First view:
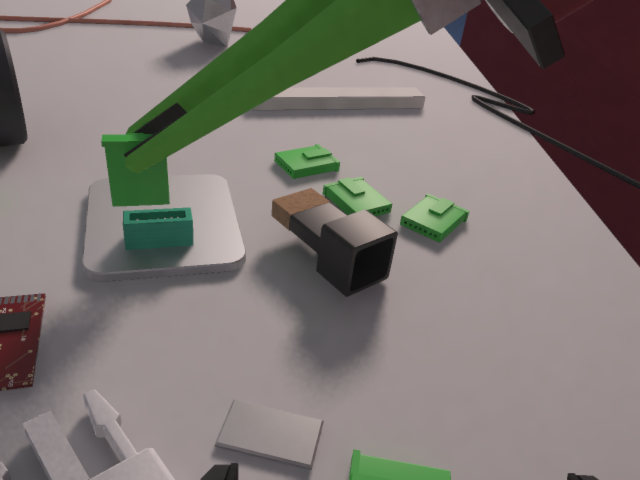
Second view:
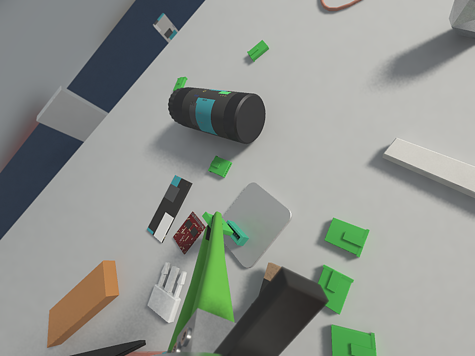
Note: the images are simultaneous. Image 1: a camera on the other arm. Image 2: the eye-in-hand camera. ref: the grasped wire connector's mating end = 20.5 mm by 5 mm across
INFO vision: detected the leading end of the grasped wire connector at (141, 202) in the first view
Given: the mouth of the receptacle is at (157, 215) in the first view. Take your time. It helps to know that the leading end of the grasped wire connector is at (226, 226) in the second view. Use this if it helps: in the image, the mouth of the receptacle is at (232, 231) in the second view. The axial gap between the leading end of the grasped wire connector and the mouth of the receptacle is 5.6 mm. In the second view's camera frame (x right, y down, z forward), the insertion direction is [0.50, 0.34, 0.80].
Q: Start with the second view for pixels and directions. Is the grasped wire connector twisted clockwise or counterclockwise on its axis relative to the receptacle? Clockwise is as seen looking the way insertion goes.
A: clockwise
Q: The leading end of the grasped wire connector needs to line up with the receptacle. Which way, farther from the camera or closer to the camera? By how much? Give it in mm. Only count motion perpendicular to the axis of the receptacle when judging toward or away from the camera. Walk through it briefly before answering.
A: The second view: leading end at (226, 226), receptacle at (232, 231)
The first view: leading end at (141, 202), receptacle at (157, 215)
Let g be the gap along the axis, d the offset away from the second view's camera, and s the offset downward in the second view
s ≈ -3.3 mm
In the second view it looks 6.8 mm out along the axis: 0.54 g + 0.84 d + 0.01 s = 6.8
In the first view it looks 5.1 mm out along the axis: 0.84 g - 0.26 d - 0.47 s = 5.1
Solving: g = 5.6 mm, d = 4.5 mm
=> 4.5 mm closer
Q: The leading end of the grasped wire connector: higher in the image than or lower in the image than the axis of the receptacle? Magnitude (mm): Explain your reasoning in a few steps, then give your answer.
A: Leading end at (226, 226), receptacle at (232, 231)
Gap along the axis ≈ 5.6 mm
Pushed straight in, it lands at (229, 227)
Its miss has a component of 3.4 px up in the image
Scale that way ≈ 1.04 px/mm
Offset = 3.4 / 1.04 = 3.3 mm
=> 3.3 mm higher
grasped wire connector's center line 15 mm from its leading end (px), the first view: (137, 166)
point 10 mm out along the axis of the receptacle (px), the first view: (156, 192)
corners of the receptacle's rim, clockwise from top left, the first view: (129, 213), (185, 210), (186, 217), (129, 220)
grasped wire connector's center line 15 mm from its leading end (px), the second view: (217, 224)
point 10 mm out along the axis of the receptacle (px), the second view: (226, 230)
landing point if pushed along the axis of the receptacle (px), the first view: (142, 215)
